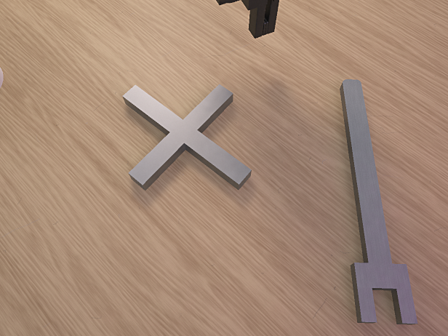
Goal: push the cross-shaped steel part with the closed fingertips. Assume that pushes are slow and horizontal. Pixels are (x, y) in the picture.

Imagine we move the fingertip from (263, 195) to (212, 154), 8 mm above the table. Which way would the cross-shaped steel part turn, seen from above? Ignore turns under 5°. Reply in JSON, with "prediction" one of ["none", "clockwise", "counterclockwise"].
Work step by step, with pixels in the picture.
In the picture, it goes mostly left.
The center of mass is at (184, 134).
The push's line passes through the center of mass.
Pushing left, through the center of mass, slides it with almost no turn.
Answer: {"prediction": "none"}
